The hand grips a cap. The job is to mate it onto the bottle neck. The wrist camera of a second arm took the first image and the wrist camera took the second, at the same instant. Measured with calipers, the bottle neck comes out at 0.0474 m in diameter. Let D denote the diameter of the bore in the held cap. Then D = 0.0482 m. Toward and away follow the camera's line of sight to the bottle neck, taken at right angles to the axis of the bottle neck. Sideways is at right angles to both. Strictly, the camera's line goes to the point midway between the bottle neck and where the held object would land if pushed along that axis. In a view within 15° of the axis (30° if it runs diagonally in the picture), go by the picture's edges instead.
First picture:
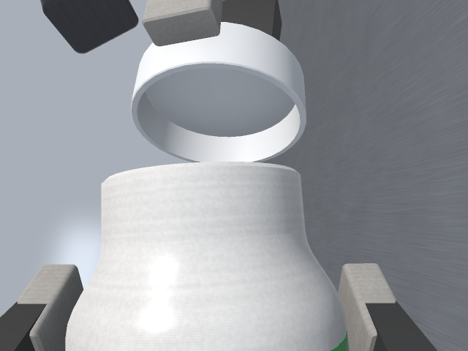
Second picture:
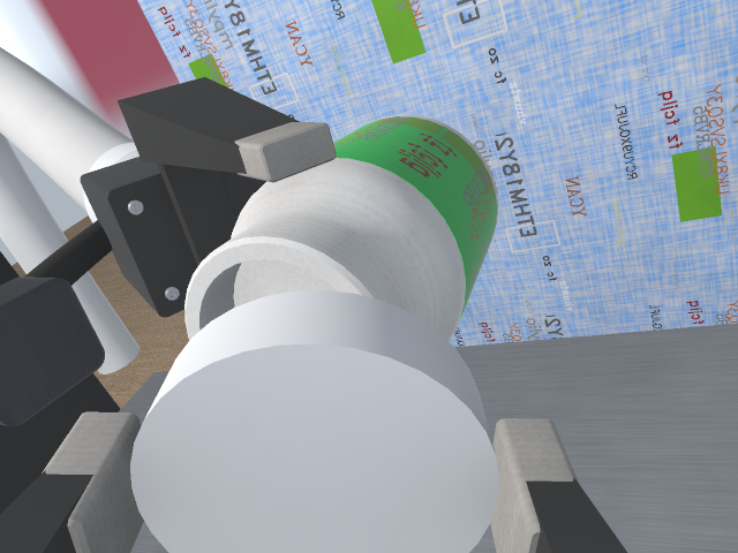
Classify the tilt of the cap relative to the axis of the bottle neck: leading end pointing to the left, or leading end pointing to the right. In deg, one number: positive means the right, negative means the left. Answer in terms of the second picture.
-17
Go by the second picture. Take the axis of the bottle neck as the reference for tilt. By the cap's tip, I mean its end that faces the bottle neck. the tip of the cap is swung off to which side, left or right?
left
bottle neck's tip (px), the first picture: (203, 179)
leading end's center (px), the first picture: (218, 125)
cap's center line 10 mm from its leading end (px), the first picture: (220, 99)
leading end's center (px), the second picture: (323, 427)
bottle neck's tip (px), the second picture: (283, 348)
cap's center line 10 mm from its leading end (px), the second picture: (318, 474)
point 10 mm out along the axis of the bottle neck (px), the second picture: (258, 376)
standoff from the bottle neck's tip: 18.5 mm
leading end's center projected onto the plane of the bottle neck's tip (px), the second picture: (361, 365)
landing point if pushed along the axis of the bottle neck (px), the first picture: (222, 186)
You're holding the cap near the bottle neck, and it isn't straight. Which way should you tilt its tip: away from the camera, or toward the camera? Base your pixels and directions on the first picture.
away
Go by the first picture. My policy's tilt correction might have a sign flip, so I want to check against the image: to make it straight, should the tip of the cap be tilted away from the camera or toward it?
The tip should be tilted away from the camera.
